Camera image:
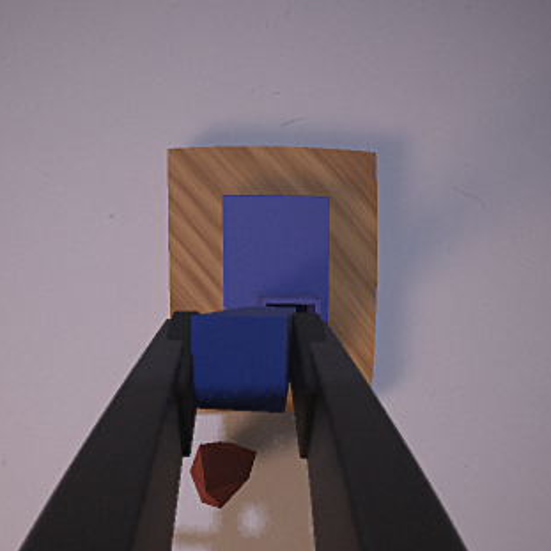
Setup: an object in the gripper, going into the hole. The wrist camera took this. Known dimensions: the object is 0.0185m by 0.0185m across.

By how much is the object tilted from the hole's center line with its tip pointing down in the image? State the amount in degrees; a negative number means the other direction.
3
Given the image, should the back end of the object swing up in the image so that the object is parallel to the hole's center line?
no
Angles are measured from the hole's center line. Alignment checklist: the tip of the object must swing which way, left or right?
left
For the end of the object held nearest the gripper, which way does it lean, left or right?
left
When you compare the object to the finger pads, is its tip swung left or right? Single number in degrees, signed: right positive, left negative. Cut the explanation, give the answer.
8
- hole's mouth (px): (291, 328)
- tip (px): (271, 331)
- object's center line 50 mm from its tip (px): (257, 344)
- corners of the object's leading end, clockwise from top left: (247, 306), (296, 307), (294, 355), (246, 354)
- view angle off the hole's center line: 10°
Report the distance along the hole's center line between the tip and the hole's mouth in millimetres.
Can't tell exactly when looking along the axis: about 7 to 27 mm. A look from the side would settle it.
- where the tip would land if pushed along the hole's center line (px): (267, 323)
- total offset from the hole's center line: 10 mm
